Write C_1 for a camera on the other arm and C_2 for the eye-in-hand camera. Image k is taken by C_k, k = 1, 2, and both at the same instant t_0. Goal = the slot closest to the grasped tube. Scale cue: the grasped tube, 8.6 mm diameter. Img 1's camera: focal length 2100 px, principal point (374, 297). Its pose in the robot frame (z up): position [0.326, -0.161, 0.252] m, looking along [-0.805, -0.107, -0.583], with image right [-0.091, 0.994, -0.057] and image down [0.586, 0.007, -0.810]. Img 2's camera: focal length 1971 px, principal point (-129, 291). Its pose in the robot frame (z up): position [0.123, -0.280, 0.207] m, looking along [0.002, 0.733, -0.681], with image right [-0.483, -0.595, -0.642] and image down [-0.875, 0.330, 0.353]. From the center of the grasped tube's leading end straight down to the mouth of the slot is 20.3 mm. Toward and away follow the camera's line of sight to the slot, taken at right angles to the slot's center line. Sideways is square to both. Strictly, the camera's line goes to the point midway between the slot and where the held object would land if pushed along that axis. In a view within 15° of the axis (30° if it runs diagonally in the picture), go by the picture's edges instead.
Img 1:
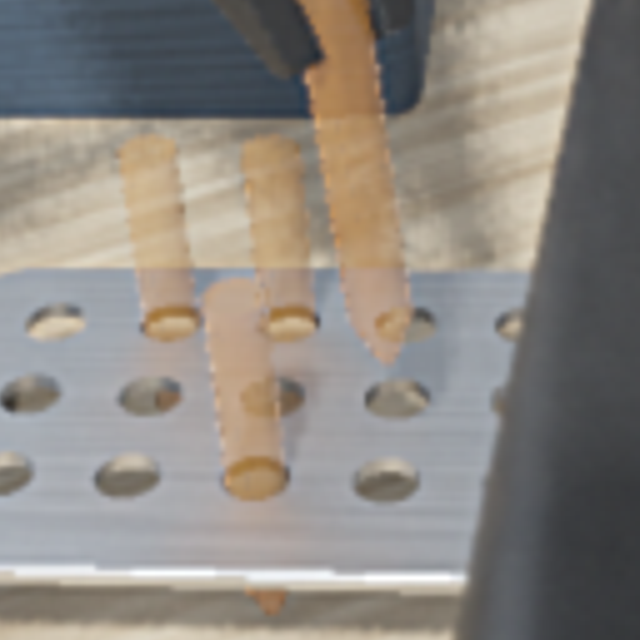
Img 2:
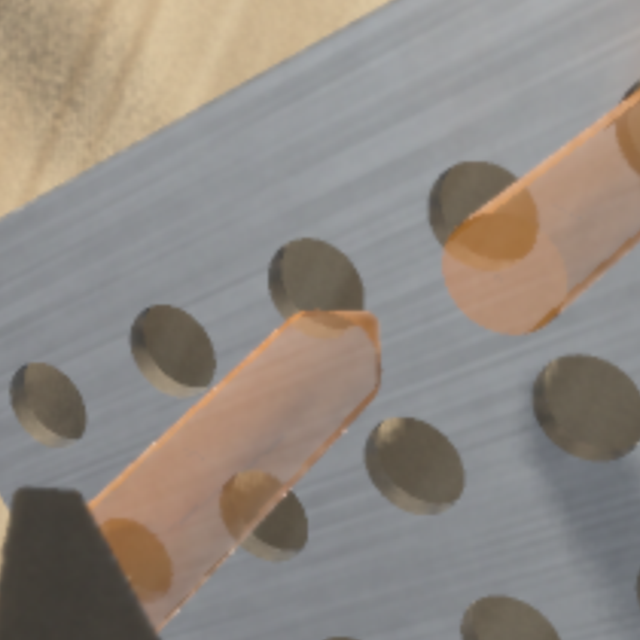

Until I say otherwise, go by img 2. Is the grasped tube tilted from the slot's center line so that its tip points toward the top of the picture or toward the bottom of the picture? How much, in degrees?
Up, 4°

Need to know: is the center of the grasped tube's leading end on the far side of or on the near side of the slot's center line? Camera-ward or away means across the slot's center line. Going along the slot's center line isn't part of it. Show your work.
Img 2: tip at (365, 323), slot at (482, 216)
Img 1: tip at (387, 360), slot at (386, 480)
Let g be the gap along the axis, d the offset away from img 2's camera, and s the offset downward in img 2
s ≈ 1.2 mm
In img 2 it looks 11.8 mm out along the axis: 0.52 g + 0.85 d - 0.01 s = 11.8
In img 1 it looks 16.2 mm out along the axis: 0.76 g + 0.05 d + 0.65 s = 16.2
Solving: g = 20.2 mm, d = 1.5 mm
So: Far side

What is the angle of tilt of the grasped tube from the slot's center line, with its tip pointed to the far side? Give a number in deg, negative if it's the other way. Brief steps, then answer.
If it were straight, the grasped tube would be seen about 36° from end-on
It's seen about 32° from end-on
Its rear end leans 36 - 32 = 4° to the near side, so its tip points to the far side
So: 4

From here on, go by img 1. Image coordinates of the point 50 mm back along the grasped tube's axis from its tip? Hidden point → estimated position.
(335, 27)

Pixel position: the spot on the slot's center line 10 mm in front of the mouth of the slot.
(382, 425)

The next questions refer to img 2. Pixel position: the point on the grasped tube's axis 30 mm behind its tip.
(193, 496)

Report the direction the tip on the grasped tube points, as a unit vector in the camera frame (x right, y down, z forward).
[0.57, -0.37, 0.74]

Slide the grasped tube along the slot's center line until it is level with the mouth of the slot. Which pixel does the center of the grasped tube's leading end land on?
(479, 236)

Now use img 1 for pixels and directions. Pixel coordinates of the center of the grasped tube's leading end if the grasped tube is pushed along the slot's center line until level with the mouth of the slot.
(395, 474)

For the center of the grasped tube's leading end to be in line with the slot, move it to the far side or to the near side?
Near side
